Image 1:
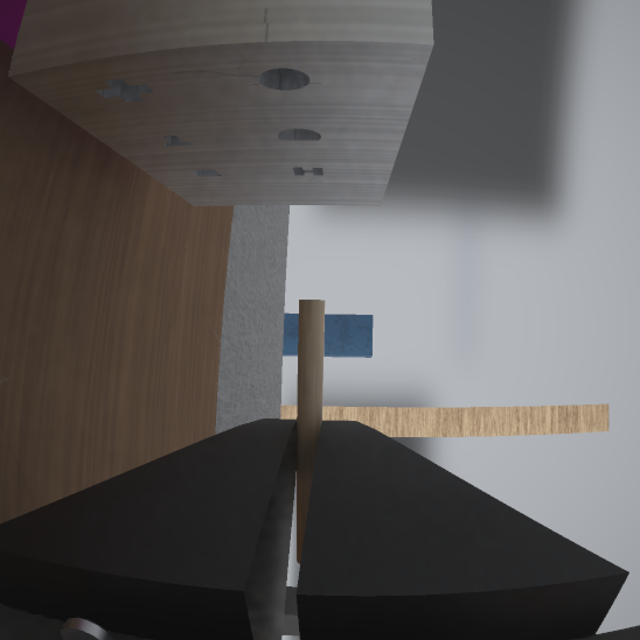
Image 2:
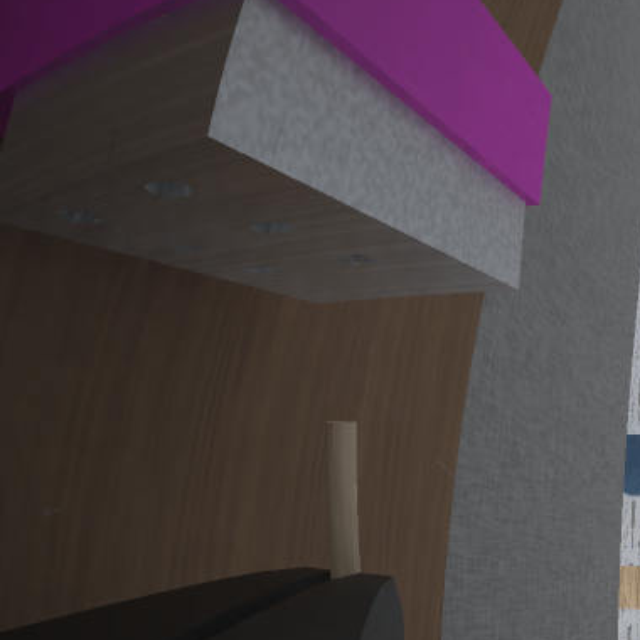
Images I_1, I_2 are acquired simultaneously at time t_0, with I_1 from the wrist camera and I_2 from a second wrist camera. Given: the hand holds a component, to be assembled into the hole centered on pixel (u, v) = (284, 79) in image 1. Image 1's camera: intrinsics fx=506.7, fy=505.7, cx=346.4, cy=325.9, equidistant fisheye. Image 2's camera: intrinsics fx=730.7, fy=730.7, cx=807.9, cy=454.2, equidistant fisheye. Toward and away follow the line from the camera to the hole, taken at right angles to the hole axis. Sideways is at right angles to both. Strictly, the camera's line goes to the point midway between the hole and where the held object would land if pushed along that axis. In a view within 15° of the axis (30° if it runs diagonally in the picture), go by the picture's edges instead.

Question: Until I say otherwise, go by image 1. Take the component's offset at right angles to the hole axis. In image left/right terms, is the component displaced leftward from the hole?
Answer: No
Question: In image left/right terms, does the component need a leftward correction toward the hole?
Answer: Yes
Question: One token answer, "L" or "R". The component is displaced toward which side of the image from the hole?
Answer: R
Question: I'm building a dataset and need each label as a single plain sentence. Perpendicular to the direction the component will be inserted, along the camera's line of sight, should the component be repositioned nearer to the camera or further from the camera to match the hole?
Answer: It should be repositioned nearer to the camera.
